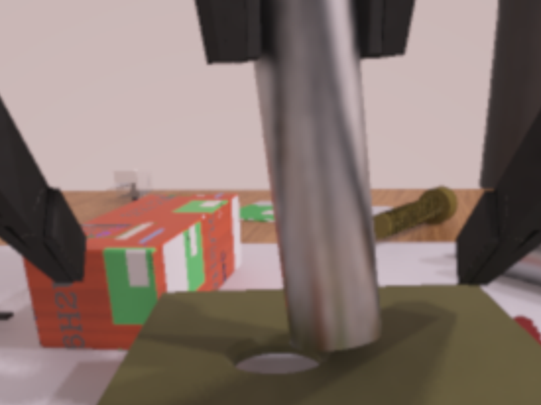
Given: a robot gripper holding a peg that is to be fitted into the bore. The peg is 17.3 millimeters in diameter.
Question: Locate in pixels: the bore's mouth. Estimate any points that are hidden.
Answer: (276, 352)
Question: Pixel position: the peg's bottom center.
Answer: (335, 337)
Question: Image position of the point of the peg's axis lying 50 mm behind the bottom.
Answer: (304, 38)
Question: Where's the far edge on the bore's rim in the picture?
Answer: (278, 337)
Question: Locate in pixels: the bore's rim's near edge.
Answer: (274, 370)
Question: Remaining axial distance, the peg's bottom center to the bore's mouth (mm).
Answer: 4 mm
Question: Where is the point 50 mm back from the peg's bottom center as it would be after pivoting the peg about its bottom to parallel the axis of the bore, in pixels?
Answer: (342, 29)
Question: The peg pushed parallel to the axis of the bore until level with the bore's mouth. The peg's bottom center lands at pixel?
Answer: (335, 356)
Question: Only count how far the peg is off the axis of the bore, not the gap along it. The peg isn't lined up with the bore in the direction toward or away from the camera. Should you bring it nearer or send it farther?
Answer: Farther
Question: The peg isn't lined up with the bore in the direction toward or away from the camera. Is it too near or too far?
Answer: Too near
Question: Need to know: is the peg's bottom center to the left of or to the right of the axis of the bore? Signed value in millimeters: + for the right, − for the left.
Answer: +11
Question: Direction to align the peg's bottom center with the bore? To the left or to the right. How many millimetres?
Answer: left, 11 mm
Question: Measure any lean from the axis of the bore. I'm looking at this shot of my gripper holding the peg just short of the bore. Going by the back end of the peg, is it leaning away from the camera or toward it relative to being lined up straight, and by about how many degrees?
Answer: Away from the camera, 6°
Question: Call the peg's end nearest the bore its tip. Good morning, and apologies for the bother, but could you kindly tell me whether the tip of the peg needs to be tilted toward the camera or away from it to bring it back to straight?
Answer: Away
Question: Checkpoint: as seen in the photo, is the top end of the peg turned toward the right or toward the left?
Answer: left
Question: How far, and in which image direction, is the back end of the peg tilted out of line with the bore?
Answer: 7° to the left
